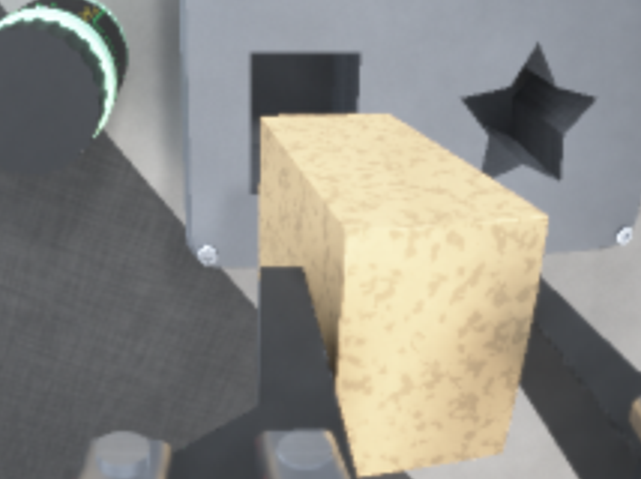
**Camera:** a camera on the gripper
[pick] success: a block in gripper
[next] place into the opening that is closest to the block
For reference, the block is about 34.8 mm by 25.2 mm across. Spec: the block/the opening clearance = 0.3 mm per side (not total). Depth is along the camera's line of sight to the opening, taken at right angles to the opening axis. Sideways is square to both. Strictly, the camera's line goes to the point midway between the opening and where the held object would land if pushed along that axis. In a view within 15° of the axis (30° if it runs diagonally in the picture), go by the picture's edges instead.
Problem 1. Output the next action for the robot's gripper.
Tilt the block's tail end 7° to the left and 4° further from the camera, pivoting on its tip. Shift the block 1.9 mm to the right and 4.0 mm nearer to the camera. Then push it straight in.

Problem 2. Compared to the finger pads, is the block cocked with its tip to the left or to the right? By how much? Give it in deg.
5° left

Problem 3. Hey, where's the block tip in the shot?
[322, 201]

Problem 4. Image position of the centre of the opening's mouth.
[304, 125]

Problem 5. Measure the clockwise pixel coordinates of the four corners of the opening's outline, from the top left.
[250, 52], [360, 52], [352, 192], [249, 194]

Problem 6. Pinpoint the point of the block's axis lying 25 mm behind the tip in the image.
[358, 250]

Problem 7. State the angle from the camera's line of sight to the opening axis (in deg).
20

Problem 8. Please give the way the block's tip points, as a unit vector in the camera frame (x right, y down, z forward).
[-0.09, -0.22, 0.97]

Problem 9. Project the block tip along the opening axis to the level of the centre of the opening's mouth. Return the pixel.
[302, 142]

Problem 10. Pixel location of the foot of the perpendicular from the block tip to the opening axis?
[325, 181]
